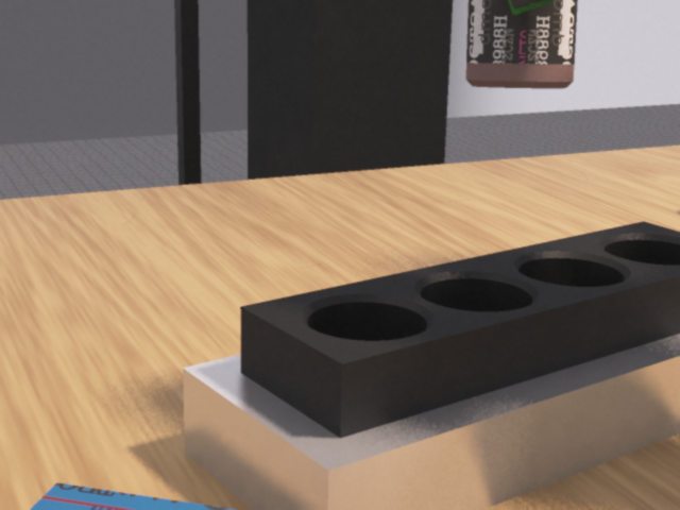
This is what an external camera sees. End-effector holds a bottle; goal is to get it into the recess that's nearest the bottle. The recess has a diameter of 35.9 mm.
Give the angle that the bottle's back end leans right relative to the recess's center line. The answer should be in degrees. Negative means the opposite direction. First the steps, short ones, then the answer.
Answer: Leading end at (518, 87)
10 mm back along its center line: (520, 53)
If it were straight, that would be at (521, 53)
The difference has a component of 0.9 px left
At about 3.42 px/mm, that's 0.9 / 3.42 = 0.3 mm
Its back end leans asin(0.3 / 10) = 2° that way, so its leading end points right
Answer: -2
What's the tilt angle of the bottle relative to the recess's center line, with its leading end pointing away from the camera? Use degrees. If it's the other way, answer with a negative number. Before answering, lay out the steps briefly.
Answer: If it were straight, the bottle would be seen about 82° from end-on
It's seen about 89° from end-on
Its back end leans 89 - 82 = 7° farther from the camera, so its leading end points closer to the camera
Answer: -7
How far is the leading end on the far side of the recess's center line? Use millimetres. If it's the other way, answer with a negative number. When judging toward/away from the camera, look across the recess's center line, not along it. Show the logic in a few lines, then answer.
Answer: Leading end at (518, 87), recess at (476, 290)
Gap along the axis ≈ 66.2 mm
Pushed straight in, it lands at (504, 296)
Its miss has a component of 4.7 px closer to the camera
Scale that way ≈ 1.02 px/mm
Offset = 4.7 / 1.02 = 4.6 mm
Answer: -4.6
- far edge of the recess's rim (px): (478, 273)
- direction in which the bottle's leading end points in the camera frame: [-0.02, 0.98, 0.18]
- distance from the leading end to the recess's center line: 9.9 mm
